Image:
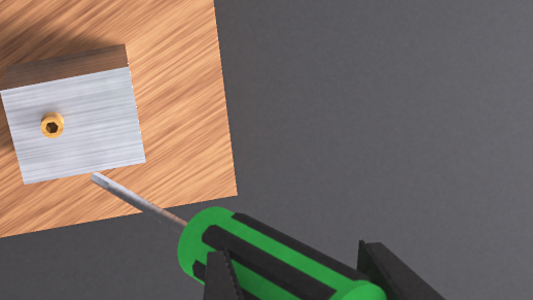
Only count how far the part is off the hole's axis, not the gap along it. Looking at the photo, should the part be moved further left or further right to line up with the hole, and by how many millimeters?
Further left, 12.3 mm

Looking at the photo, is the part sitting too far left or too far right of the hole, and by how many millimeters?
Too far right, 12.3 mm

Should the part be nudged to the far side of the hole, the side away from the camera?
No

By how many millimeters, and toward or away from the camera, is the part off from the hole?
13.8 mm away from the camera.

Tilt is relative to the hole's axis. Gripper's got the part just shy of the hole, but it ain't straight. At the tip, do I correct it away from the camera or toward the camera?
Toward

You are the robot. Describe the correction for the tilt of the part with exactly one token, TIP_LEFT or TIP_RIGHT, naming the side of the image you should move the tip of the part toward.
TIP_RIGHT

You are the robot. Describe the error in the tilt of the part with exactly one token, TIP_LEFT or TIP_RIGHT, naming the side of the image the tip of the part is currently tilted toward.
TIP_LEFT

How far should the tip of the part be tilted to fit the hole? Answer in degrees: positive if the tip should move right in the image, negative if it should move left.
+29°
